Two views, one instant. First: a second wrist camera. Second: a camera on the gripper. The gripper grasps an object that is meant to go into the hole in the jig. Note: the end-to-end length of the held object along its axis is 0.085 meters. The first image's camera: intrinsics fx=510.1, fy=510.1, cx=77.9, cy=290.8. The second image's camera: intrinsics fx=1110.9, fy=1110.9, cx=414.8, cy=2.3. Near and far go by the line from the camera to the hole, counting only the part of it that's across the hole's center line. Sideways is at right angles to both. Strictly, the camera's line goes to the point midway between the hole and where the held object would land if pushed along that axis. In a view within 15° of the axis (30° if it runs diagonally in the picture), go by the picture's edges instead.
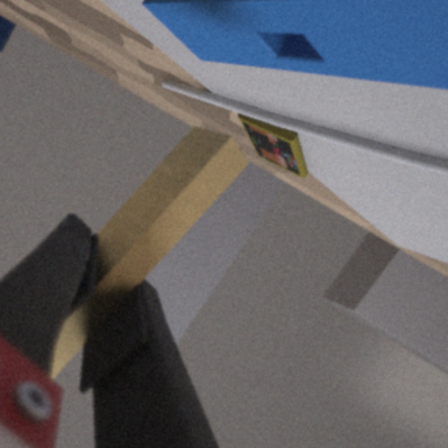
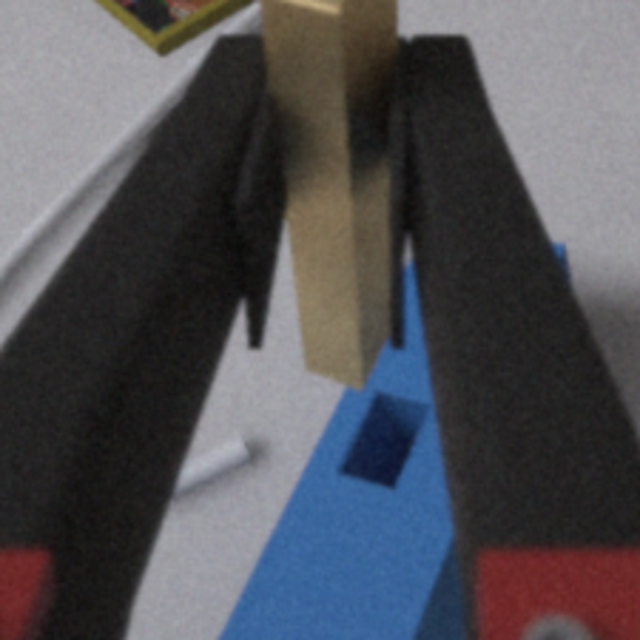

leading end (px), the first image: (221, 143)
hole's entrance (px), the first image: (288, 47)
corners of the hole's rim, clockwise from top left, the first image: (254, 33), (302, 35), (324, 61), (275, 57)
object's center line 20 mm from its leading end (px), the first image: (173, 196)
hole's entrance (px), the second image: (385, 436)
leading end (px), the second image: (354, 340)
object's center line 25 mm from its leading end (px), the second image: (349, 253)
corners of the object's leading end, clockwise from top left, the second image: (347, 290), (402, 310), (362, 393), (305, 371)
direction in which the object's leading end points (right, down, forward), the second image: [0.00, 0.75, 0.67]
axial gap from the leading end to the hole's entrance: 30.4 mm
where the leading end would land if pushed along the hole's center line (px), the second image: (393, 439)
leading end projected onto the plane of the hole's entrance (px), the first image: (285, 43)

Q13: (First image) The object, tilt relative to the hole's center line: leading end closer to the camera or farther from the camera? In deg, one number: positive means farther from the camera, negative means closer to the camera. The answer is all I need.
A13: 9

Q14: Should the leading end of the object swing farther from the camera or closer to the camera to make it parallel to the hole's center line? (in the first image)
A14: closer

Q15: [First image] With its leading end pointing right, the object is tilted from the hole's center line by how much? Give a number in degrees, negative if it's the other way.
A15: 10

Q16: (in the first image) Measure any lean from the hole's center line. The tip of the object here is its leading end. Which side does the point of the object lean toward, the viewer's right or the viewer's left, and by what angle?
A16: The viewer's right, 10°

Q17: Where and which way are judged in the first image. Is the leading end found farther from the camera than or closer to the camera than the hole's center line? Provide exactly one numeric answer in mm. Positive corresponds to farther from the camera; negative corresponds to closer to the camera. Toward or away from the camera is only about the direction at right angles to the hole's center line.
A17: -1.2

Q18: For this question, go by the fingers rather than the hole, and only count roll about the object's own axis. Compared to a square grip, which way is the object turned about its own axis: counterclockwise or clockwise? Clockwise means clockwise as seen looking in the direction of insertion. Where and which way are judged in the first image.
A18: clockwise
